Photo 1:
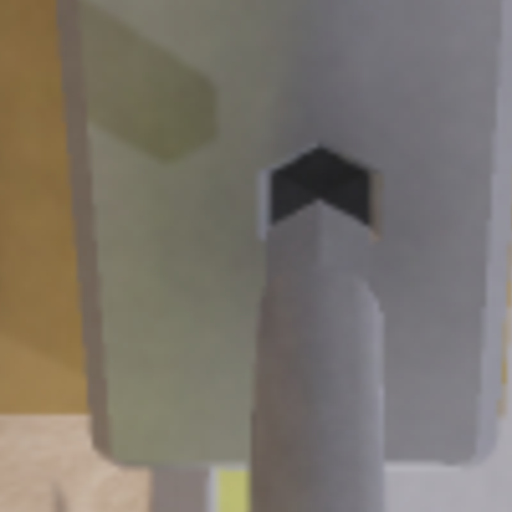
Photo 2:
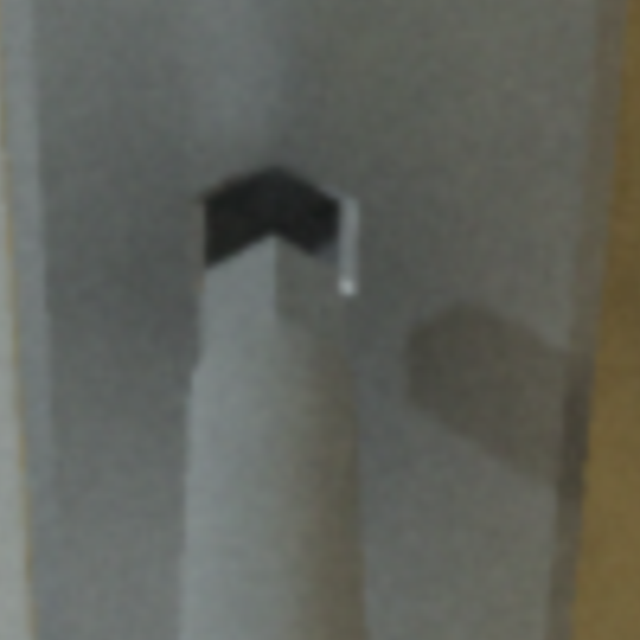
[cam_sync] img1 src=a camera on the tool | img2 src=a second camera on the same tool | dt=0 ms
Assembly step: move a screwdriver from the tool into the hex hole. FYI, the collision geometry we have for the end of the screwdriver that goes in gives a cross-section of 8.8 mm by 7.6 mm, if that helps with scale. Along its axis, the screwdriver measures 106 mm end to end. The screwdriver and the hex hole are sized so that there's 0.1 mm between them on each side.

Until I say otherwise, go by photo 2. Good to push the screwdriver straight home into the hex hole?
Yes. It's lined up and straight, so guide it straight in.
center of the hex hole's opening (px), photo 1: [320, 206]
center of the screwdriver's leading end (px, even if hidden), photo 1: [319, 251]
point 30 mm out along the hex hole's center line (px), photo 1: [318, 418]
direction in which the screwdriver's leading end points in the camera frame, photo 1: [-0.01, -0.67, 0.74]
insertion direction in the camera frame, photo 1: [-0.01, -0.67, 0.74]
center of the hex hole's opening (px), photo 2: [272, 245]
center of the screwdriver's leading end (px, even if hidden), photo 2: [273, 304]
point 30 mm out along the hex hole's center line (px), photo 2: [272, 532]
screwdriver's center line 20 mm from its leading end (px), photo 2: [273, 498]
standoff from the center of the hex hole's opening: 7.0 mm
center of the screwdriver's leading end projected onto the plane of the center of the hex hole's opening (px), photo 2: [273, 244]
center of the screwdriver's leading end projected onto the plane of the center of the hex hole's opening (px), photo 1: [319, 206]
